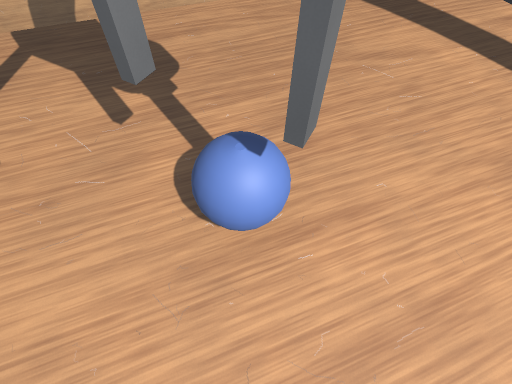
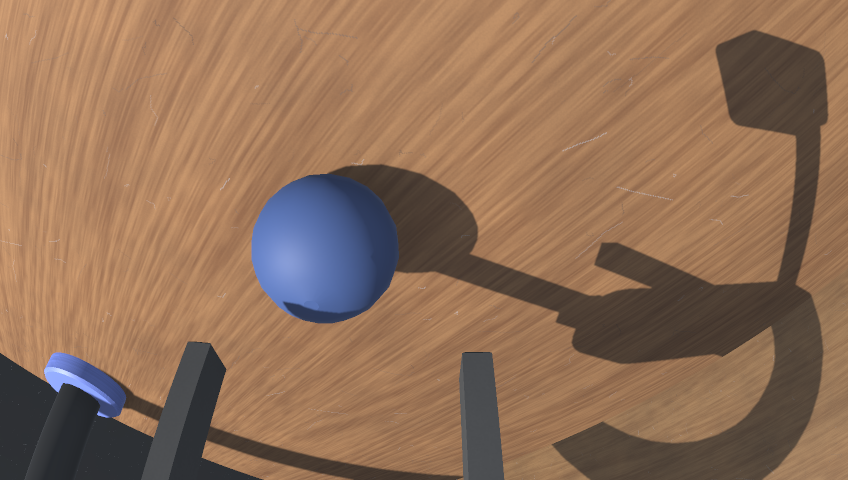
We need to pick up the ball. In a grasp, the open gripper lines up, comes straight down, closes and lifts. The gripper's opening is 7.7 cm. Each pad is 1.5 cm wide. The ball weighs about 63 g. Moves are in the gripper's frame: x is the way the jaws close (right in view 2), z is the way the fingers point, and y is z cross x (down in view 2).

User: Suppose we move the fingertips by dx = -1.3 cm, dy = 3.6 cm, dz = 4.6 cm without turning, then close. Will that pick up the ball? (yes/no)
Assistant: no

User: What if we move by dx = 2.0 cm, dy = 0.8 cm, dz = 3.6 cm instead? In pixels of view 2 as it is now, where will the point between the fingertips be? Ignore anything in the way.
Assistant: (404, 292)

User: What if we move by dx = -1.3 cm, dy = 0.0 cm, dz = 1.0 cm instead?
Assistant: (299, 334)
